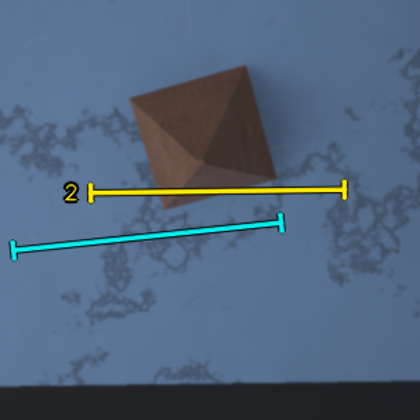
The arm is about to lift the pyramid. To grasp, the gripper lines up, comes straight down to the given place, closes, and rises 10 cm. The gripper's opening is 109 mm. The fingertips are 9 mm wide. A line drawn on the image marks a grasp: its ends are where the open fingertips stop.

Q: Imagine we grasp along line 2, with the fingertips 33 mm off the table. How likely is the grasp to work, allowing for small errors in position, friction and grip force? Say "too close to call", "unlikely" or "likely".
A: unlikely
